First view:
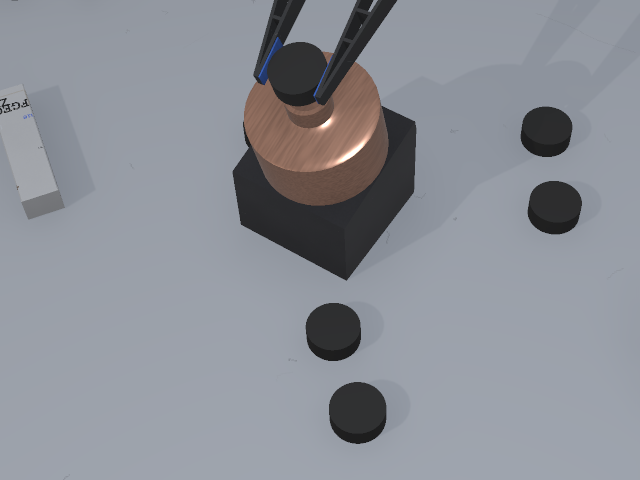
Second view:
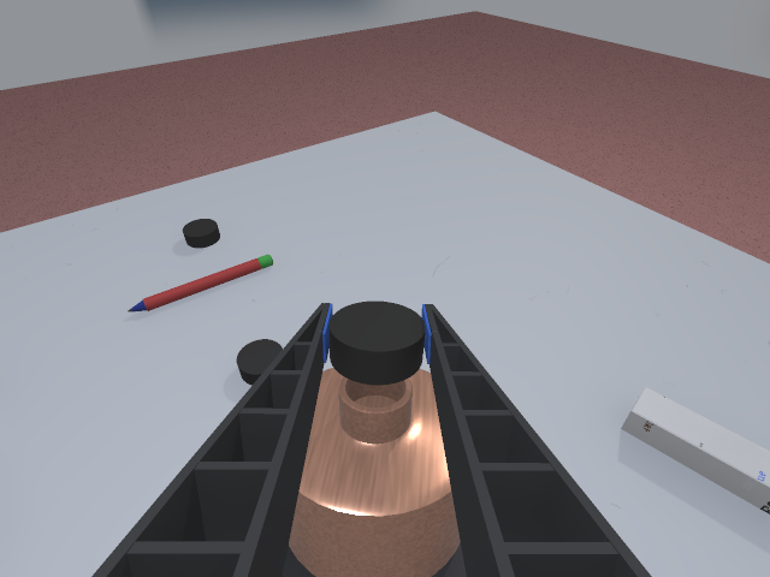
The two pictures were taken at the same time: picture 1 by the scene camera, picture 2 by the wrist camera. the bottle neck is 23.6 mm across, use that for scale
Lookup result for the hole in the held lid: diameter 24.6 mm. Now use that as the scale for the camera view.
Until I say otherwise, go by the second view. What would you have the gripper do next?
It's lined up and straight, so push it straight on.
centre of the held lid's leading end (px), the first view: (301, 80)
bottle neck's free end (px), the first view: (305, 93)
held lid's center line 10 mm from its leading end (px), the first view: (297, 69)
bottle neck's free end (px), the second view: (375, 386)
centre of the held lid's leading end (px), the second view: (376, 356)
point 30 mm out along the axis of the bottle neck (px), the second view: (376, 305)
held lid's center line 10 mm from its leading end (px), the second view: (377, 328)
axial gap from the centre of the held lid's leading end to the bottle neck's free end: 11.9 mm
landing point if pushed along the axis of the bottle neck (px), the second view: (375, 386)
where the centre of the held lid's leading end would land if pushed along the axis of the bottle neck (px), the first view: (305, 93)
